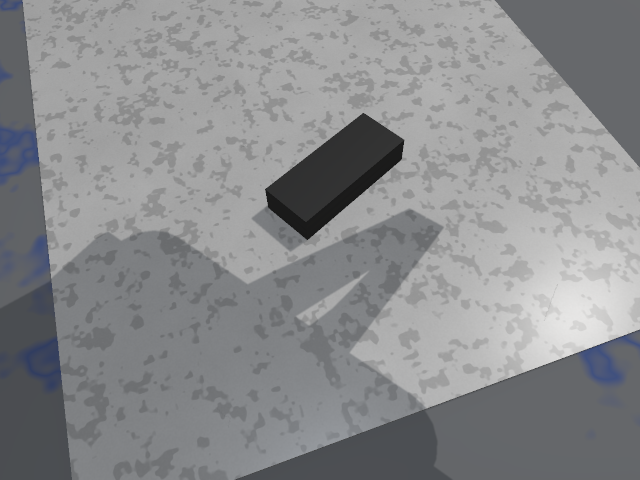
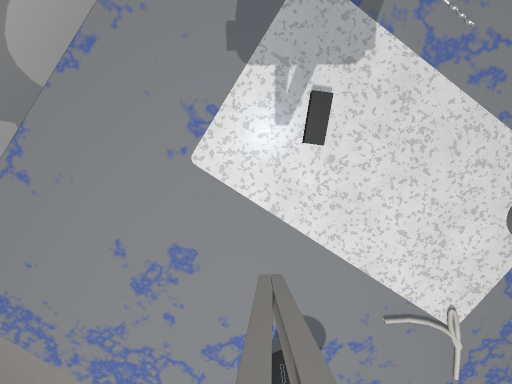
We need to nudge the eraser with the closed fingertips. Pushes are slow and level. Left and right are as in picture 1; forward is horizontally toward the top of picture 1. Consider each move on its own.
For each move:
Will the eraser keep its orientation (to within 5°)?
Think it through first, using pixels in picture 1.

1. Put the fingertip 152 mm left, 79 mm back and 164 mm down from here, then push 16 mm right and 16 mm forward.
Center of mass: (336, 173)
Path: (242, 239) to (286, 204)
Looking along the push, its line passes 3 mm left of the center of mass.
That leaves almost no lever to turn it.
Answer: Yes

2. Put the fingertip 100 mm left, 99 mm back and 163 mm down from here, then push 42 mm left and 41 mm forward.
Center of mass: (336, 173)
Path: (380, 283) to (268, 193)
Looking along the push, its line passes 27 mm left of the center of mass.
Pushing on the left turns it clockwise.
Answer: No

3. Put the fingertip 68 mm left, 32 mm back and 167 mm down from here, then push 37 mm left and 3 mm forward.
Center of mass: (336, 173)
Path: (447, 148) to (359, 145)
Looking along the push, its line passes 18 mm right of the center of mass.
Pushing on the right turns it counterclockwise.
Answer: No
